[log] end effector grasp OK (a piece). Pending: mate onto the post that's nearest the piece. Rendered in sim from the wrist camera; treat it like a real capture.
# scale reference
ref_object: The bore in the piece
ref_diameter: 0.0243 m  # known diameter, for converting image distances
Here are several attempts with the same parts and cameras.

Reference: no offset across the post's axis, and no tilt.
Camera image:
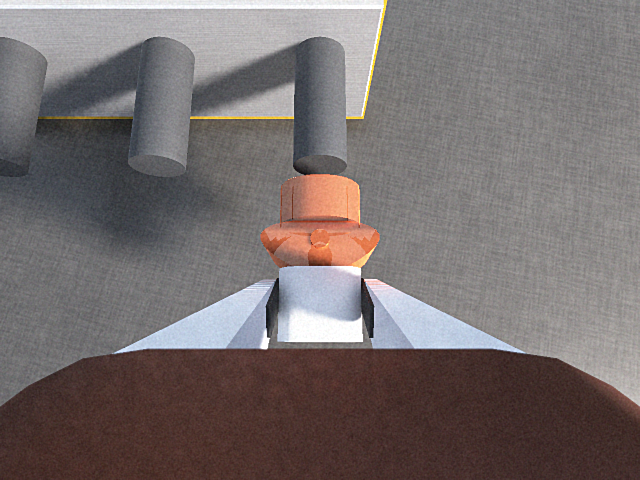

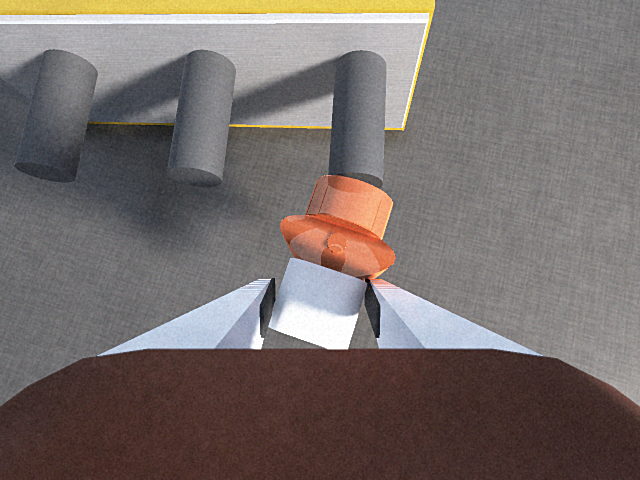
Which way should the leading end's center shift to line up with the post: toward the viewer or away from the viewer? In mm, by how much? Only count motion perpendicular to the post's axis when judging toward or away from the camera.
0.0 mm
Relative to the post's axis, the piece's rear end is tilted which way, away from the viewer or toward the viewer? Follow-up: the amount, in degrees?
0.8° away
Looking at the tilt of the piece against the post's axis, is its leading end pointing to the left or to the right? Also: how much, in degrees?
14.8° right
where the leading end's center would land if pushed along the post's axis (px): (355, 183)
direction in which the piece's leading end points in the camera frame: [0.32, -0.93, 0.18]

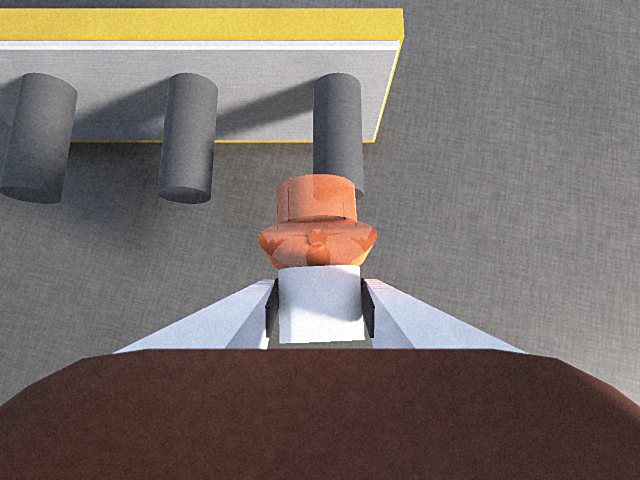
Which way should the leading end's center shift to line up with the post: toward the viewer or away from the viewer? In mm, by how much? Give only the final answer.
12.7 mm away
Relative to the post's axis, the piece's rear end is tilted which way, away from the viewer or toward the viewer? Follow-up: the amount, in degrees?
0.3° away
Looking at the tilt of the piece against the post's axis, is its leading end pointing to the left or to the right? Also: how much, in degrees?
2.5° left
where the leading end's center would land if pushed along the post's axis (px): (315, 185)
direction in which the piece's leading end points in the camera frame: [-0.04, -0.97, 0.24]

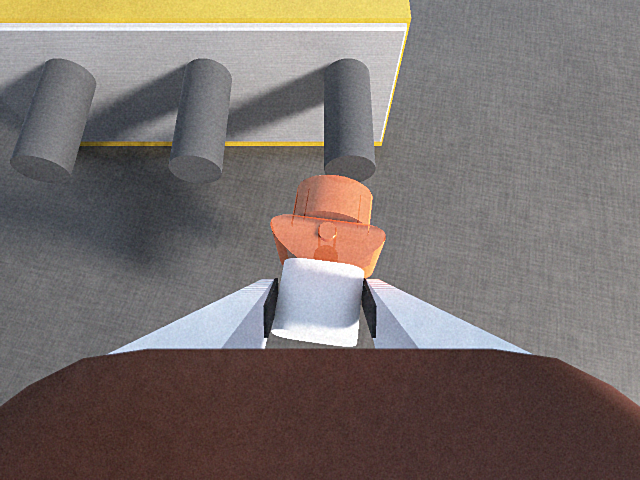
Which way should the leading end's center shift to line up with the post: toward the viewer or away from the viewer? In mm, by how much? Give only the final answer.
0.5 mm away
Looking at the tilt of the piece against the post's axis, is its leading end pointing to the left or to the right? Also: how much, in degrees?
8.1° right
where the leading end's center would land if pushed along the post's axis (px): (334, 170)
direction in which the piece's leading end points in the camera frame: [0.14, -0.91, 0.38]

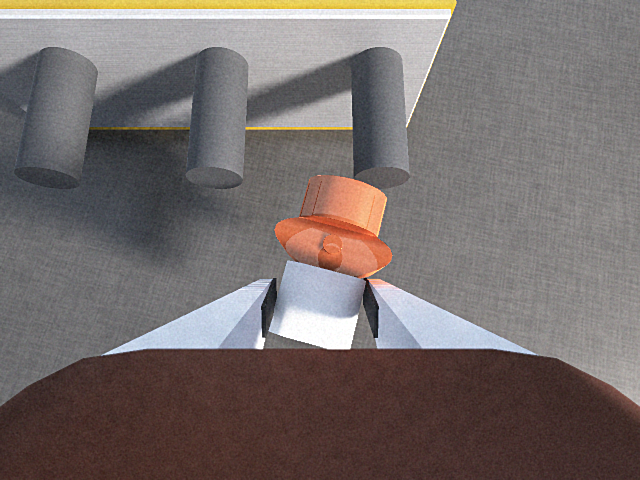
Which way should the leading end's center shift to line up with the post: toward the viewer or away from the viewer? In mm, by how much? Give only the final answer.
2.1 mm away
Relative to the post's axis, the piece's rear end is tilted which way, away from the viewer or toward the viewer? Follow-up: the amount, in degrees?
3.8° away
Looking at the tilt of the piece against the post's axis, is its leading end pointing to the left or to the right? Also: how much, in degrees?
15.3° right
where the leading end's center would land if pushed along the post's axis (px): (347, 178)
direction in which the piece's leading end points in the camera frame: [0.25, -0.96, 0.15]

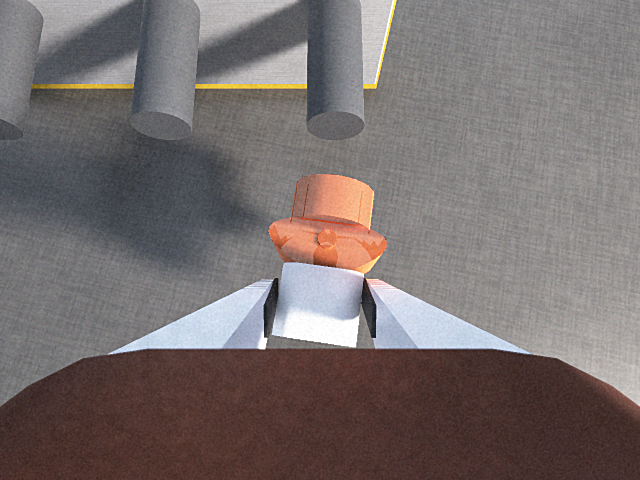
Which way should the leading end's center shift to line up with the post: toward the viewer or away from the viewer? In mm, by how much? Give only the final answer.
14.7 mm toward
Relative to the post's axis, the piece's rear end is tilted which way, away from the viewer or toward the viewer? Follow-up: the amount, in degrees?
1.1° toward
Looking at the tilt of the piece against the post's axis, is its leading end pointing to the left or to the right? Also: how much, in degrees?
8.0° right
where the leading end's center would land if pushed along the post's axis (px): (334, 142)
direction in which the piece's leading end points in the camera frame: [0.14, -0.96, 0.23]

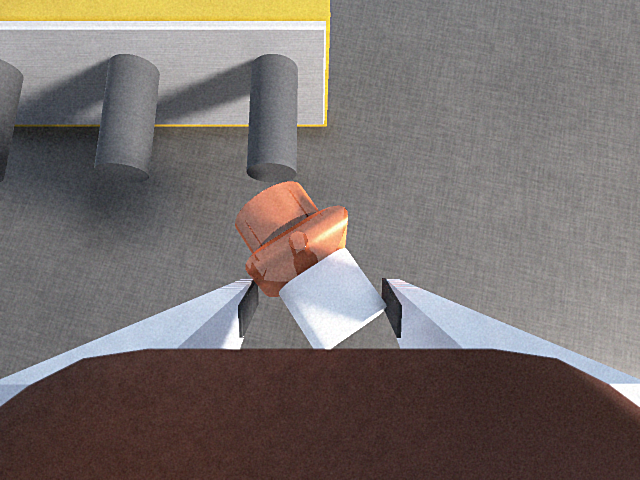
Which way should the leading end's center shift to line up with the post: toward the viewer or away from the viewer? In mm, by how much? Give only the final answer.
11.2 mm away
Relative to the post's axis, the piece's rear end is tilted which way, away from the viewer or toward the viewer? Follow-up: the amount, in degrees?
11.2° toward
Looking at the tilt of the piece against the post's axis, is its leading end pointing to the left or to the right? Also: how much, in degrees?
32.4° left
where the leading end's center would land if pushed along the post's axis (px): (270, 163)
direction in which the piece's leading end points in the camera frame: [-0.55, -0.78, 0.28]

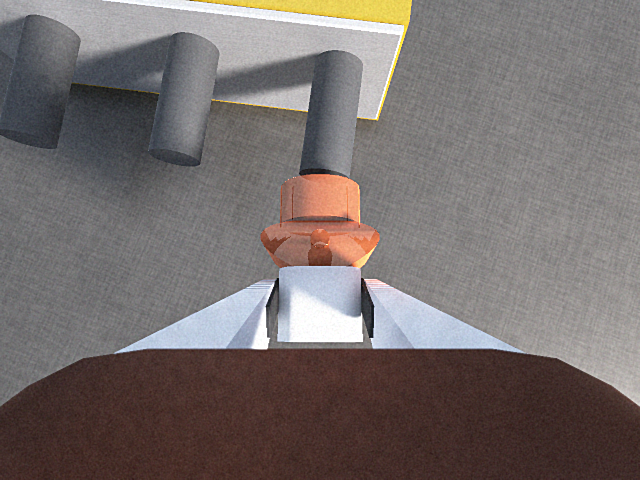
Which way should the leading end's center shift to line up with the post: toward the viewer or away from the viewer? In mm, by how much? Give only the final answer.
13.6 mm away
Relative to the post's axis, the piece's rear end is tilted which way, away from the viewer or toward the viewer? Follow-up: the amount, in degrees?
6.2° toward
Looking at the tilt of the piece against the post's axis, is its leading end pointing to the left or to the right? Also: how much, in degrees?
7.2° left
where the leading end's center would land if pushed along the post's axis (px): (322, 167)
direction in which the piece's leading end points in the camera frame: [0.00, -0.97, 0.23]
